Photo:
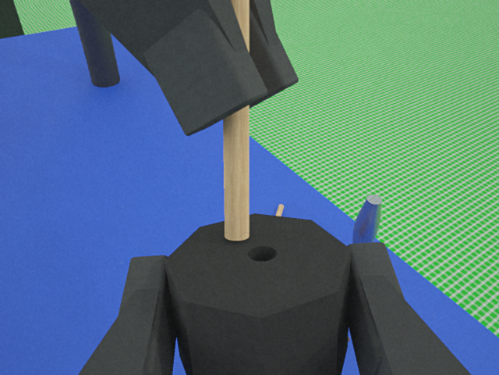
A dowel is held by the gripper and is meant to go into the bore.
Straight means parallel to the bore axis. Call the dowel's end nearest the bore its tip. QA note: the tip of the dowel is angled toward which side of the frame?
Left
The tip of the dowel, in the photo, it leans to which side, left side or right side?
left
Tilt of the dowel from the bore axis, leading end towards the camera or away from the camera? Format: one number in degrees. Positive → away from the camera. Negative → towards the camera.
-8
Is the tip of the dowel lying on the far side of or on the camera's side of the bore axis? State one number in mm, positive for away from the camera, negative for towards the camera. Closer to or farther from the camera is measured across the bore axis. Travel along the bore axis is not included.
7.8
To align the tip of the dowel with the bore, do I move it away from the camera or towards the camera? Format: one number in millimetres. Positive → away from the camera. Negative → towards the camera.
-7.8
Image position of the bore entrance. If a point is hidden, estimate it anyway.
(262, 253)
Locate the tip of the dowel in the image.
(236, 236)
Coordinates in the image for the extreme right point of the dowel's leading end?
(248, 236)
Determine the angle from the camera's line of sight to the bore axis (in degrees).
59 degrees
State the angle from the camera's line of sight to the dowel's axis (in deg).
69 degrees
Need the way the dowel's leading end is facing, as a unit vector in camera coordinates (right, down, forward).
[0.00, 0.97, 0.24]
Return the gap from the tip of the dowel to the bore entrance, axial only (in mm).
0.6 mm
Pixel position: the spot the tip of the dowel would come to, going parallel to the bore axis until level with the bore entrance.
(236, 238)
